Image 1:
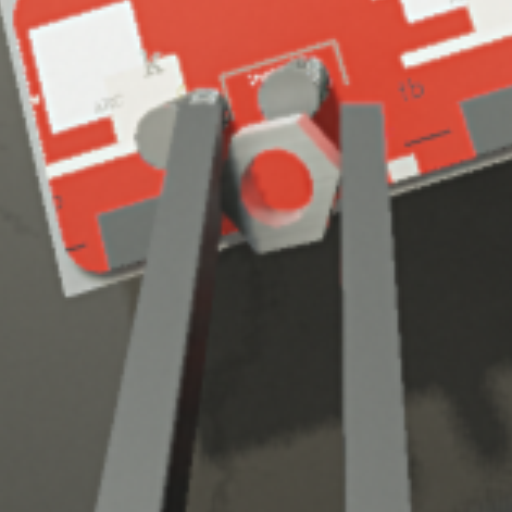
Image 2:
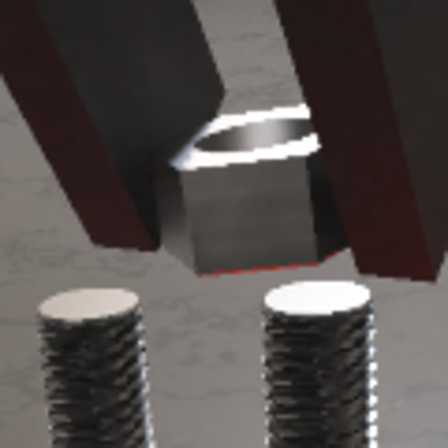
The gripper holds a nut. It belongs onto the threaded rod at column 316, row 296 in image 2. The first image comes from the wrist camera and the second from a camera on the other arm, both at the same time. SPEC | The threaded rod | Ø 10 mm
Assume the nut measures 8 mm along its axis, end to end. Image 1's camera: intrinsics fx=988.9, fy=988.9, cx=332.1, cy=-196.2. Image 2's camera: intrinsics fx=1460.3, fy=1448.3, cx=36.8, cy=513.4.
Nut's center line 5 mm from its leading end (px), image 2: (266, 178)
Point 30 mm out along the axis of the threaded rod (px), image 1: (265, 118)
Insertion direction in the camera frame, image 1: [0.05, 0.20, 0.98]
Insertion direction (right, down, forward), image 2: [0.11, 0.89, 0.43]
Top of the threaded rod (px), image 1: (287, 98)
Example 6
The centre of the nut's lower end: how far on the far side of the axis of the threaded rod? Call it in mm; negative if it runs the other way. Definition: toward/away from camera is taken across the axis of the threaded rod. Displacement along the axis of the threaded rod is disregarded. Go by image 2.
-10
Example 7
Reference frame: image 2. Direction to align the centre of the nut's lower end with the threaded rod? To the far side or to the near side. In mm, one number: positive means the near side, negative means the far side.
-10
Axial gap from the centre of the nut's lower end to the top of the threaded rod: 8 mm
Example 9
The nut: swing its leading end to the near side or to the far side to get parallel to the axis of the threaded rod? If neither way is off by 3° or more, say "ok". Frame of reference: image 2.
ok
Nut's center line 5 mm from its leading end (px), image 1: (281, 181)
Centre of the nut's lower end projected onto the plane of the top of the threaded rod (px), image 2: (278, 335)
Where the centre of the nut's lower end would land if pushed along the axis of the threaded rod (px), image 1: (291, 166)
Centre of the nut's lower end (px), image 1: (286, 174)
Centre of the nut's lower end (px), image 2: (274, 239)
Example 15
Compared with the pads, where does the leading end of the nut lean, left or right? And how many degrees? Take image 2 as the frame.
Right, 7°
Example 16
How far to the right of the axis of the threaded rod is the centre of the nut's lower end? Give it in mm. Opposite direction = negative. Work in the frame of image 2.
-3
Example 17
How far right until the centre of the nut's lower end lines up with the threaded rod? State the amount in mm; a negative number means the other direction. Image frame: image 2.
3
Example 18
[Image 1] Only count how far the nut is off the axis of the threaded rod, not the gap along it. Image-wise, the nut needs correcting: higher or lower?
Higher
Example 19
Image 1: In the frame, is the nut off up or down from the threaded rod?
down
